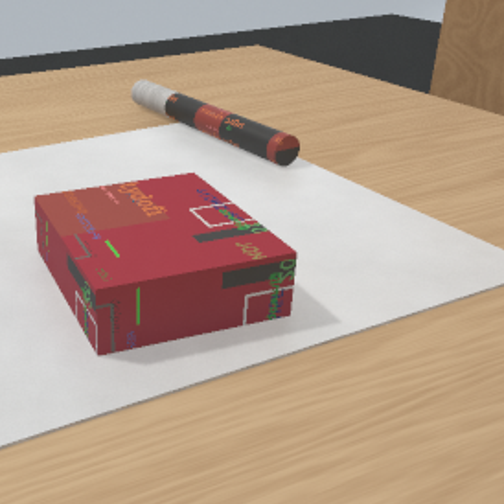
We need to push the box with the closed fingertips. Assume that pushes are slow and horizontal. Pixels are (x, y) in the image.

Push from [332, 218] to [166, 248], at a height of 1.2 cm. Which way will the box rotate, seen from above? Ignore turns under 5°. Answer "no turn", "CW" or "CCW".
no turn
